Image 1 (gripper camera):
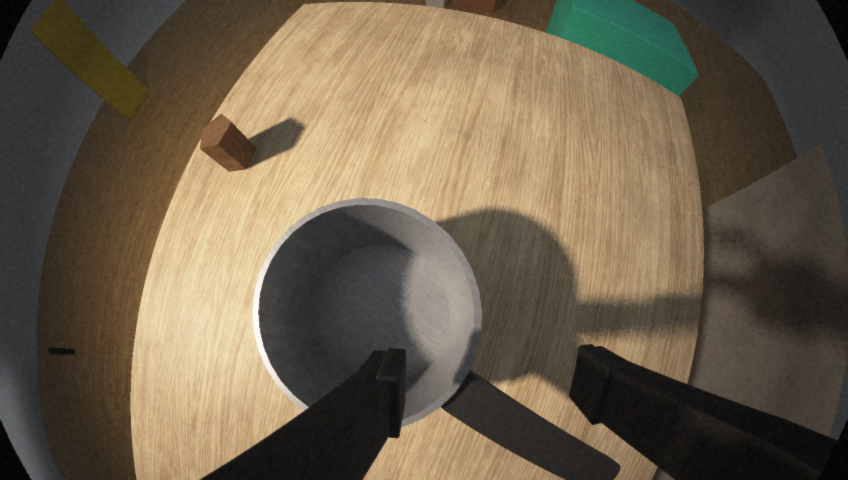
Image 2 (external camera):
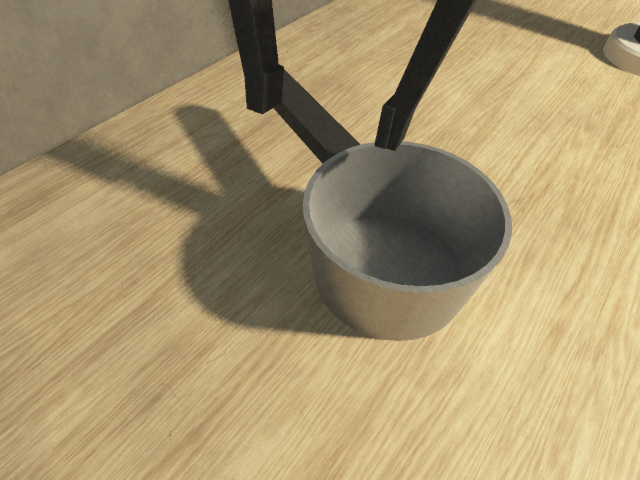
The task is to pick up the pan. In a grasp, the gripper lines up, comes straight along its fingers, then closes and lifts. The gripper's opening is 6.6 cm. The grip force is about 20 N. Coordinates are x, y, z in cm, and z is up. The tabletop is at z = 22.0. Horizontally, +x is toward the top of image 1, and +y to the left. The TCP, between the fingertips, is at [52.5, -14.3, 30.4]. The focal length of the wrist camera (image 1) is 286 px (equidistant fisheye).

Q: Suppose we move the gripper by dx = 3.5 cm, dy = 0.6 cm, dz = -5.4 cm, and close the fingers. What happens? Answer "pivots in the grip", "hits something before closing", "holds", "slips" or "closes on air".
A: holds
